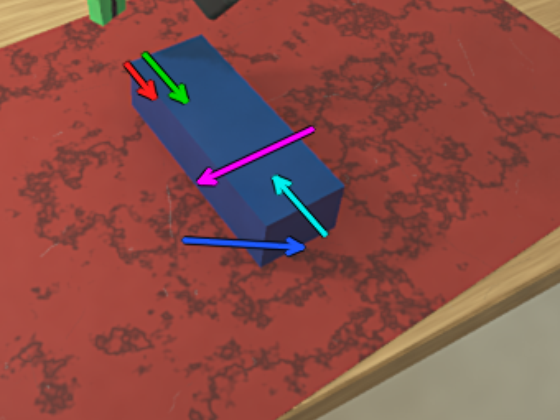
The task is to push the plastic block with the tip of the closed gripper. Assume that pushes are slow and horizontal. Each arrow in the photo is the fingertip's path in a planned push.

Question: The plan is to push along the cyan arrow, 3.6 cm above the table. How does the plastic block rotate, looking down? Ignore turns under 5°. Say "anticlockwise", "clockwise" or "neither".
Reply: neither
